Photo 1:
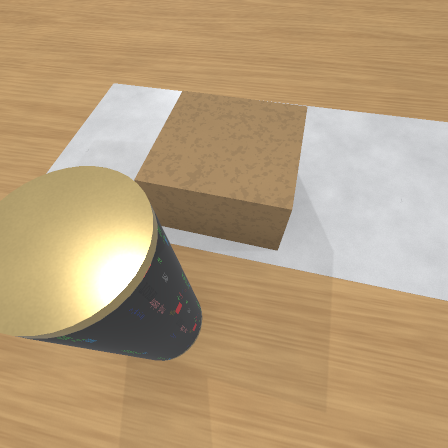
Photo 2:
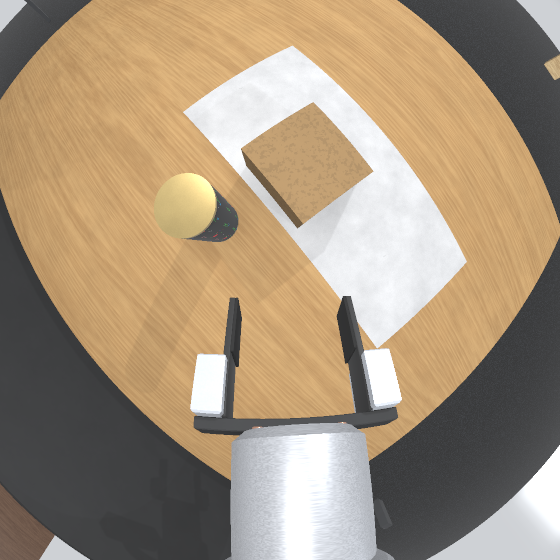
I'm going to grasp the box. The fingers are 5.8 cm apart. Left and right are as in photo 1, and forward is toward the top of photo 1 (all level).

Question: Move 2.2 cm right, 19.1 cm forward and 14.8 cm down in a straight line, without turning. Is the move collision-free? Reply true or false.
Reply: false
